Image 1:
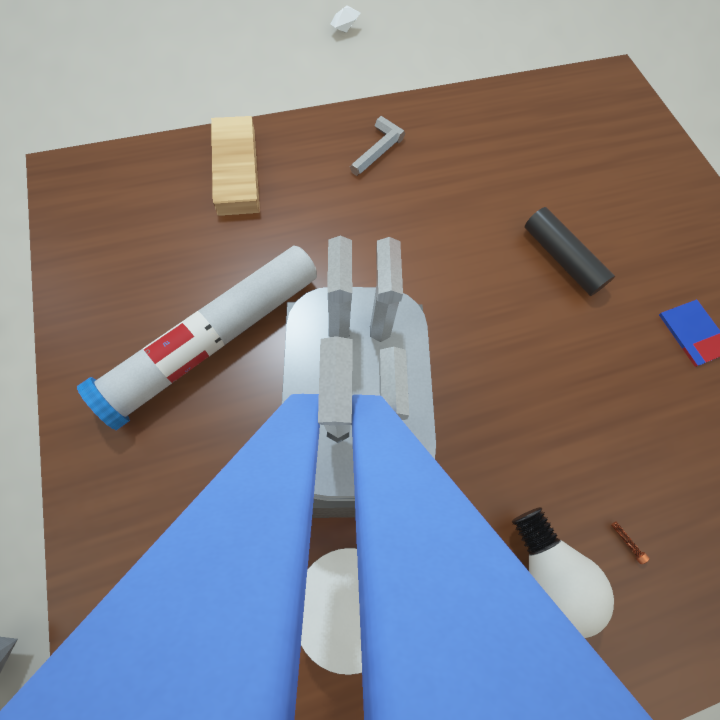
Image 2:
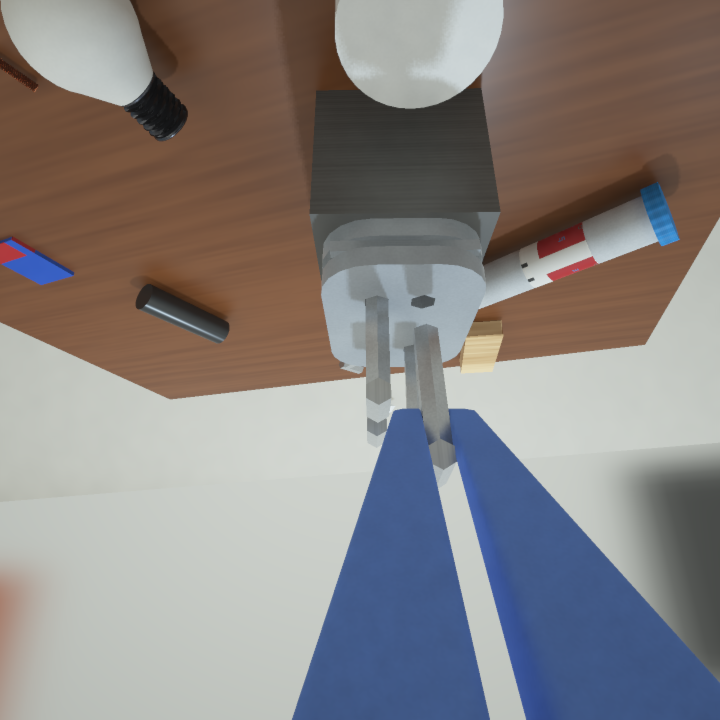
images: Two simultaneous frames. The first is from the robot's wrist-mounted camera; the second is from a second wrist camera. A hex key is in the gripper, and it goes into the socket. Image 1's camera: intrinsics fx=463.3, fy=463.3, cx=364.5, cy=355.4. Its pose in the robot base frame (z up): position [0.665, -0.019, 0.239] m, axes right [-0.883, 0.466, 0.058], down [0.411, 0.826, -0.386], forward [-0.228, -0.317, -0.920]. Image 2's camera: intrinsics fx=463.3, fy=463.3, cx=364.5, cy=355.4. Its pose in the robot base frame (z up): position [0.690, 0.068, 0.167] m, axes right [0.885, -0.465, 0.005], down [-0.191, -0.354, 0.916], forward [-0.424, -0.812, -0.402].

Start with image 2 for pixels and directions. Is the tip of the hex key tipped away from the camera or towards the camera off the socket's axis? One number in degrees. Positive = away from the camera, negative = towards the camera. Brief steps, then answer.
If it were straight, the hex key would be seen about 63° from end-on
It's seen about 55° from end-on
Its rear end leans 63 - 55 = 8° towards the camera, so its tip points away from the camera
=> +8

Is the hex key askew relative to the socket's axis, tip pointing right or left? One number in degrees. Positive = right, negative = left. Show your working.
Tip at (425,330)
30 mm back along its center line: (435,424)
If it were straight, that would be at (431,429)
The difference has a component of 4.5 px right
At about 3.79 px/mm, that's 4.5 / 3.79 = 1.2 mm
Its rear end leans asin(1.2 / 30) = 2° that way, so its tip points left
=> -2

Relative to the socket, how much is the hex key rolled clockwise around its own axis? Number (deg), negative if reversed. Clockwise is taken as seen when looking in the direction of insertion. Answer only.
+1
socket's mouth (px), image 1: (338,430)
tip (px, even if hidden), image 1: (338,424)
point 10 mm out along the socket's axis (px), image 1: (338,422)
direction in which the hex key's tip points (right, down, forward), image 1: [-0.04, 0.25, 0.97]
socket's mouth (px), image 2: (422,302)
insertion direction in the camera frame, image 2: [-0.01, -0.92, 0.40]
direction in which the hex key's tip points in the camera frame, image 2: [-0.02, -0.85, 0.53]
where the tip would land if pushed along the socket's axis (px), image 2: (423,300)
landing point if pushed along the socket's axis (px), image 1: (338,432)
